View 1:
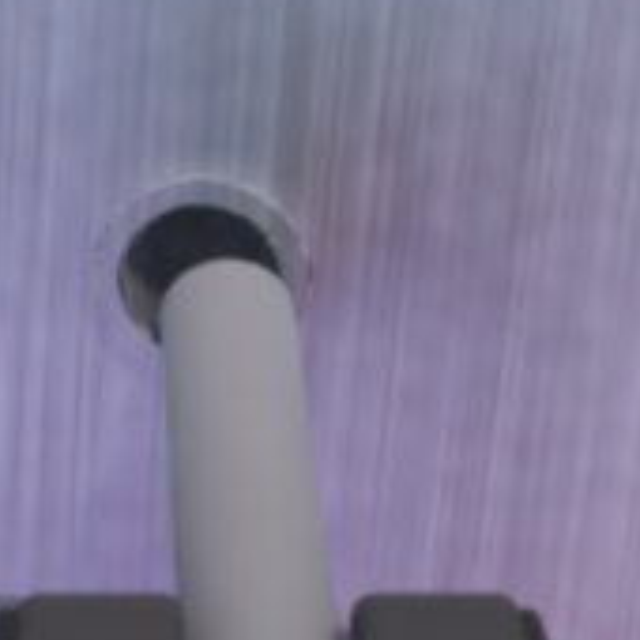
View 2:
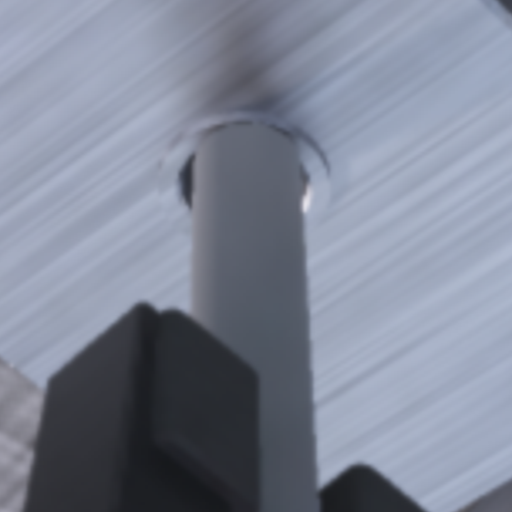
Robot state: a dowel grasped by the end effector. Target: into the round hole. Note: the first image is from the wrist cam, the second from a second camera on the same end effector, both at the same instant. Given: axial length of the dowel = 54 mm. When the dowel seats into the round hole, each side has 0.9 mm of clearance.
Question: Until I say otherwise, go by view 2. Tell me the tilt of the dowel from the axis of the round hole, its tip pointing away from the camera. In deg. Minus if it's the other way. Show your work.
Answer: Tip at (247, 168)
20 mm back along its center line: (249, 302)
If it were straight, that would be at (243, 329)
The difference has a component of 25.2 px nearer to the camera
At about 8.99 px/mm, that's 25.2 / 8.99 = 2.8 mm
Its back end leans asin(2.8 / 20) = 8° that way, so its tip points further from the camera
Answer: 8
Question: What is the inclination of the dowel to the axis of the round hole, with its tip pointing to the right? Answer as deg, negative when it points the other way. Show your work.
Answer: Tip at (247, 168)
20 mm back along its center line: (249, 302)
If it were straight, that would be at (243, 329)
The difference has a component of 5.0 px to the right
At about 12.17 px/mm, that's 5.0 / 12.17 = 0.4 mm
Its back end leans asin(0.4 / 20) = 1° that way, so its tip points to the left
Answer: -1
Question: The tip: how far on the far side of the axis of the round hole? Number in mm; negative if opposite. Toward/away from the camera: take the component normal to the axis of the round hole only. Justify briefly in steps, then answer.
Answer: View 2: tip at (247, 168), round hole at (243, 189)
View 1: tip at (226, 317), round hole at (201, 280)
Let g be the gap along the axis, d the offset away from view 2's camera, and s the offset to the right in view 2
s ≈ 0.3 mm
In view 2 it looks -1.8 mm out along the axis: 0.66 g + 0.75 d = -1.8
In view 1 it looks 2.5 mm out along the axis: 0.42 g - 0.62 d + 0.66 s = 2.5
Solving: g = 0.8 mm, d = -3.1 mm
Answer: -3.1
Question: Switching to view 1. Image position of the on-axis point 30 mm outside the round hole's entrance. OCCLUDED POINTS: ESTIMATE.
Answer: (184, 484)
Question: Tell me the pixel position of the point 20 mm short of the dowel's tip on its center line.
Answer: (243, 480)
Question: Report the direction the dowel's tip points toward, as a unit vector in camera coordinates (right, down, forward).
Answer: [0.00, -0.46, 0.89]
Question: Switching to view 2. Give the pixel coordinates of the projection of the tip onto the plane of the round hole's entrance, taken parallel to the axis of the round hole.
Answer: (247, 162)
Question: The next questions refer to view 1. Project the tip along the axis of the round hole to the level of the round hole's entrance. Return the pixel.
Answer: (227, 312)
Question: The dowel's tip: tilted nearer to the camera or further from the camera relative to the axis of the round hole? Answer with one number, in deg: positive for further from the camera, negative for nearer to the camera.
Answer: -6
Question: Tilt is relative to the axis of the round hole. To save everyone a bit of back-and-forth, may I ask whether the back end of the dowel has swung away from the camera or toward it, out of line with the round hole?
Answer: Away
